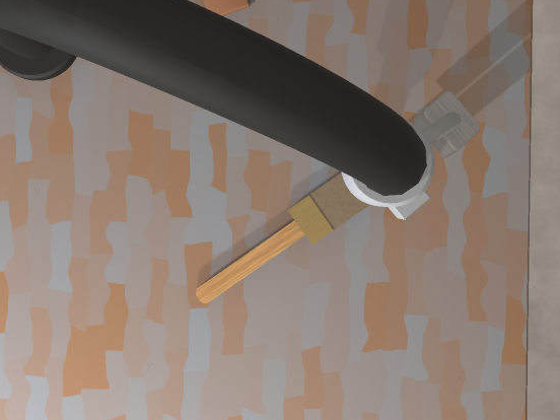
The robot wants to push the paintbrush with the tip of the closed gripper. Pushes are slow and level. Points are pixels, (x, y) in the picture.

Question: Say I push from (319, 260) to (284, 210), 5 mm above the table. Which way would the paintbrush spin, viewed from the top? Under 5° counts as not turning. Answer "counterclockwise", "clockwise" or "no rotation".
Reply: counterclockwise
